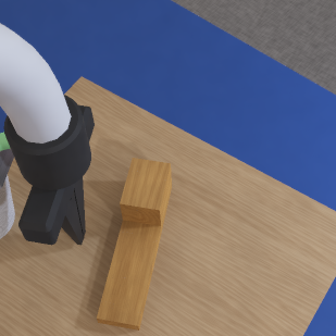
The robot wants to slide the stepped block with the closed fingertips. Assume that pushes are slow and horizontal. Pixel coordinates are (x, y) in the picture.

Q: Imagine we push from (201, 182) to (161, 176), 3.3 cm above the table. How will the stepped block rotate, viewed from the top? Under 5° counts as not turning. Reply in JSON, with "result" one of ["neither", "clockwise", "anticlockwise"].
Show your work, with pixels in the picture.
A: In the picture, it goes mostly left.
The center of mass is at (141, 220). Projected to the push's height, it's at (140, 213).
The push's line passes above the center of mass.
Pushing left, above the center of mass, turns it counterclockwise.
Answer: {"result": "anticlockwise"}
